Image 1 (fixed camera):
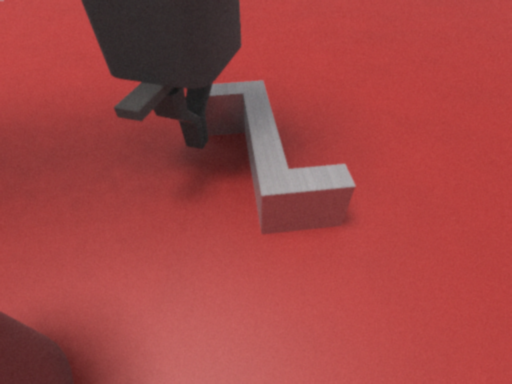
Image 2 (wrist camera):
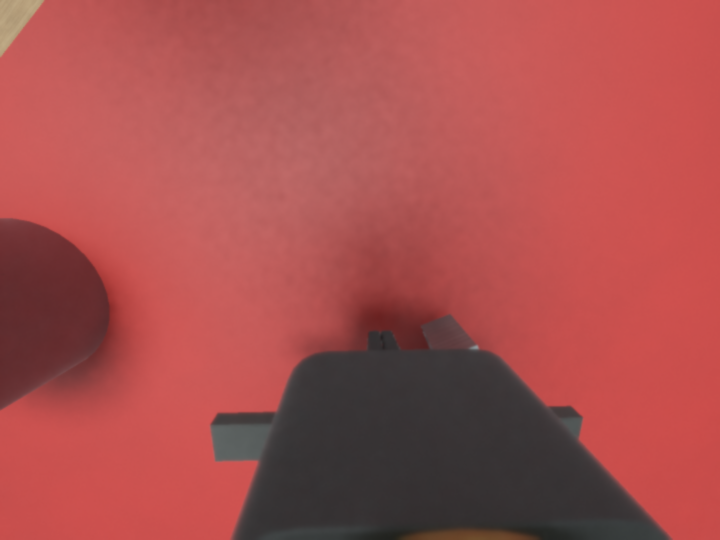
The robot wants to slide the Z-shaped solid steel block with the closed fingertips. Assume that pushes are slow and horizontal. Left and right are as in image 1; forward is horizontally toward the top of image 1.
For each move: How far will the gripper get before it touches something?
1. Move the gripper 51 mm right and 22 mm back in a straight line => About 29 mm
